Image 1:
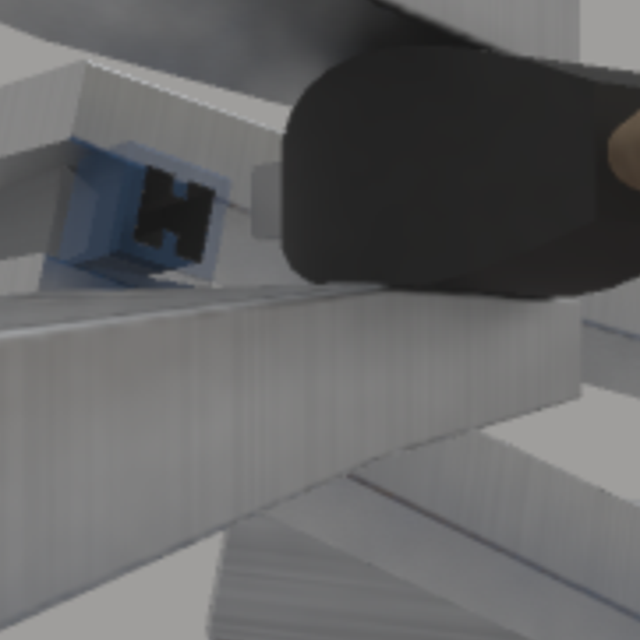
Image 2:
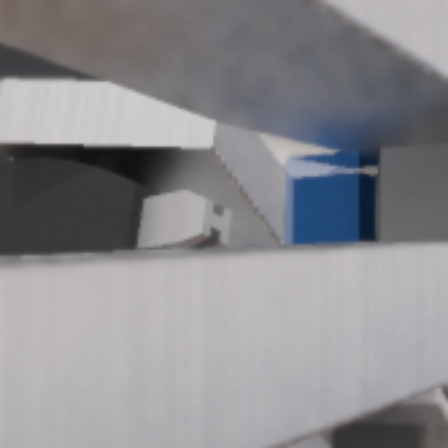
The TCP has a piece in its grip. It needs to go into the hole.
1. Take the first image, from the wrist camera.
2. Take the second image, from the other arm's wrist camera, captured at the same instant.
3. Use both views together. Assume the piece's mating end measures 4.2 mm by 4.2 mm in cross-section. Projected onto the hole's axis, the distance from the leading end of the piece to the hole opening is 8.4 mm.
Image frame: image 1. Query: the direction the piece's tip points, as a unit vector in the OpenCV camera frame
[-0.63, 0.02, 0.78]
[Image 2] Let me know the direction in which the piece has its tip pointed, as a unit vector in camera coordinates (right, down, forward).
[0.85, -0.10, -0.52]
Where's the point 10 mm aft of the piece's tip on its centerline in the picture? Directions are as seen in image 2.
x=126, y=238
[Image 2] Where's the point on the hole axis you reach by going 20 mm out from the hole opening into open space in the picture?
x=126, y=225
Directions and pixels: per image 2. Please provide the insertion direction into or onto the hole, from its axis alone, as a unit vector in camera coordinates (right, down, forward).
[0.86, -0.01, -0.52]
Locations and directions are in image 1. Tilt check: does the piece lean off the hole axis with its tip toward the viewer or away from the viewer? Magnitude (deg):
3° away
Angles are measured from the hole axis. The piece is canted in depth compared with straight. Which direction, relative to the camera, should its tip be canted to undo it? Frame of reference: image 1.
Toward the camera
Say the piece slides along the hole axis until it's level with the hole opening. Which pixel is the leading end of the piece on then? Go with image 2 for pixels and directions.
x=301, y=217
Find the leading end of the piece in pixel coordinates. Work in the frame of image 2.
x=216, y=222
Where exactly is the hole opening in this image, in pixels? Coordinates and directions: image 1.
x=174, y=214
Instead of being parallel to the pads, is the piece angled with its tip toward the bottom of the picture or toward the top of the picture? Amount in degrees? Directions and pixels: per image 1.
0°
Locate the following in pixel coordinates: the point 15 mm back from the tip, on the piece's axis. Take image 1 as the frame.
x=427, y=185
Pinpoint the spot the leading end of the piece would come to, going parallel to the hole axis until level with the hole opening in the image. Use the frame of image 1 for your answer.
x=195, y=228
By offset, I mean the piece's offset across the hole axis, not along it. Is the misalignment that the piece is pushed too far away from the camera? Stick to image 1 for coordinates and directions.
Yes
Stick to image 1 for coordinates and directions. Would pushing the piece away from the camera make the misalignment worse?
Yes
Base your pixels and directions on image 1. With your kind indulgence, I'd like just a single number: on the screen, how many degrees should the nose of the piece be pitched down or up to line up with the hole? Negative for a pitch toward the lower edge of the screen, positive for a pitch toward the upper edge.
-4°
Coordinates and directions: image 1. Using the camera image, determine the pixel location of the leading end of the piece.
x=270, y=206
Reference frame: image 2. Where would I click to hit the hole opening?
x=314, y=213
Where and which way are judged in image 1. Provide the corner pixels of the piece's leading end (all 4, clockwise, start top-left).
x=250, y=181, x=290, y=184, x=290, y=231, x=250, y=229
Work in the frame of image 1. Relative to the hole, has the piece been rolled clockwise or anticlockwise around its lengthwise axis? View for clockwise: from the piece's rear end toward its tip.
Anticlockwise
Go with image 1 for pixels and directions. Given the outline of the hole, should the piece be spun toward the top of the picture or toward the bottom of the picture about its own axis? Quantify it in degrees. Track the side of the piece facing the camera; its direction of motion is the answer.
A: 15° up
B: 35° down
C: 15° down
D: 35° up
A
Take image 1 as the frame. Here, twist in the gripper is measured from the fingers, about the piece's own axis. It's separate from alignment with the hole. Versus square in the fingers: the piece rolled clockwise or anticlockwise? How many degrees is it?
0°
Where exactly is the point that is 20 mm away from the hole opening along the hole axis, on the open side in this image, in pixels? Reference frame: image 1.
x=370, y=156
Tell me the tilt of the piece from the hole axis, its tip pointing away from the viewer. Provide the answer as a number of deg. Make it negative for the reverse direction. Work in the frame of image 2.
1
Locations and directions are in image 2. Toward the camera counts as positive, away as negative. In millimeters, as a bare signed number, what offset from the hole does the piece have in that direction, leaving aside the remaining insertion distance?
1.6
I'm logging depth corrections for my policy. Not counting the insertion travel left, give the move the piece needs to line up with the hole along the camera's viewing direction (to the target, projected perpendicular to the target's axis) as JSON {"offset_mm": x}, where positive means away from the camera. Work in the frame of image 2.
{"offset_mm": 1.6}
